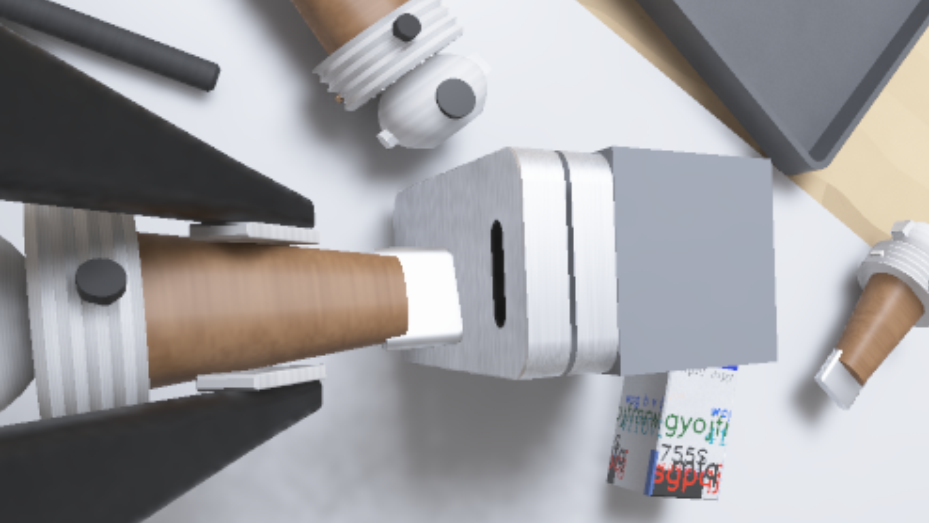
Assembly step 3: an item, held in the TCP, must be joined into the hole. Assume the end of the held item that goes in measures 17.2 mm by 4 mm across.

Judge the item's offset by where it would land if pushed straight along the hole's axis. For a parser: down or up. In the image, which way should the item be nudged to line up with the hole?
up
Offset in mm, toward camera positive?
2.0 mm
